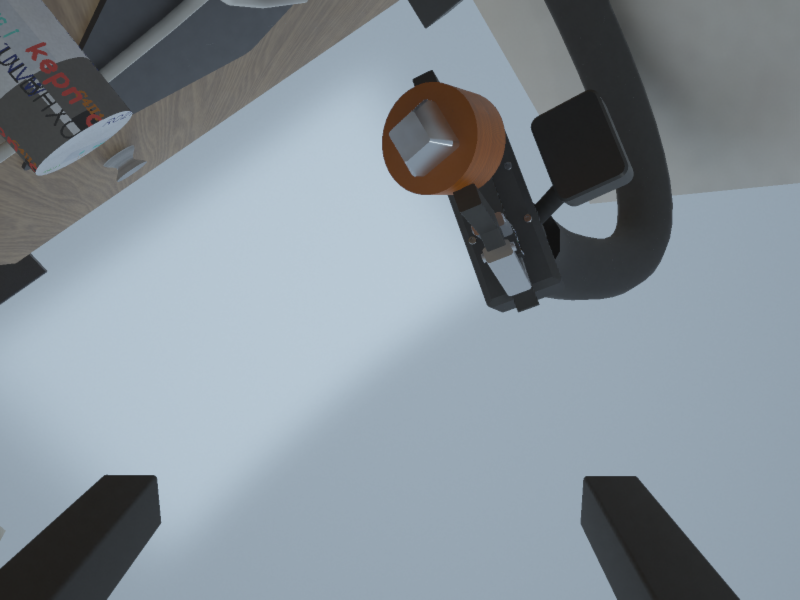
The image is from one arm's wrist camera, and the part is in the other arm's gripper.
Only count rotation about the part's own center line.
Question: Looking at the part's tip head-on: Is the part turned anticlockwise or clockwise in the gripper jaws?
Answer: Anticlockwise
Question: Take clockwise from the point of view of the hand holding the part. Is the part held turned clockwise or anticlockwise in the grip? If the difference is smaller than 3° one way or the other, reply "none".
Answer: Clockwise
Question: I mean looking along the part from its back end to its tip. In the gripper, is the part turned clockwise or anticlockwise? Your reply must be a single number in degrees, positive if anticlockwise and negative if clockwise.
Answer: -8
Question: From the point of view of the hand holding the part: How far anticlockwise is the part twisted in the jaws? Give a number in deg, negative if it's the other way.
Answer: -8
